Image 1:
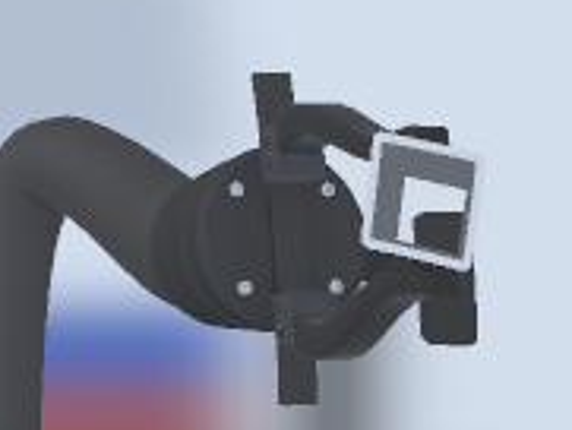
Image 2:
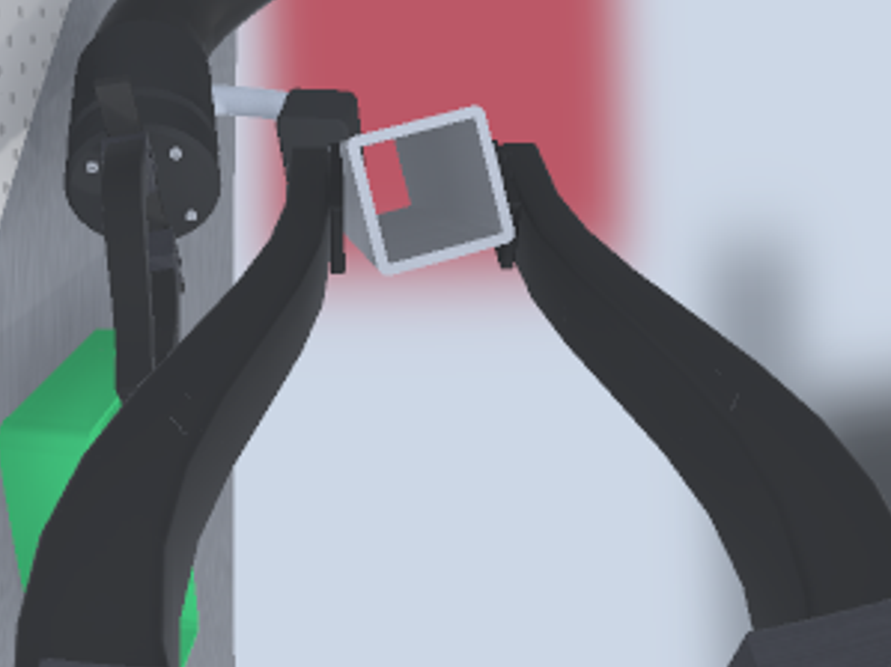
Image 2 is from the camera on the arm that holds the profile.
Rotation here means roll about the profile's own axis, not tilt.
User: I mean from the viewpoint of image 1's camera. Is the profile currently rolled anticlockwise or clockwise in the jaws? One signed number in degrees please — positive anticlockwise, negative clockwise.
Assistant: -13.3

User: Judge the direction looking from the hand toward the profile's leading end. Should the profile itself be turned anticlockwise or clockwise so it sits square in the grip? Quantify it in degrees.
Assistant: clockwise, 13.3°

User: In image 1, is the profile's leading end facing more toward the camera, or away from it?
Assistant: toward

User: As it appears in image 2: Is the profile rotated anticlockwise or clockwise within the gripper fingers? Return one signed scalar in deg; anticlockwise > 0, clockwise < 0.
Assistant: 13.3

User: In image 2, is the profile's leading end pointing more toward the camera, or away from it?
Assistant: away
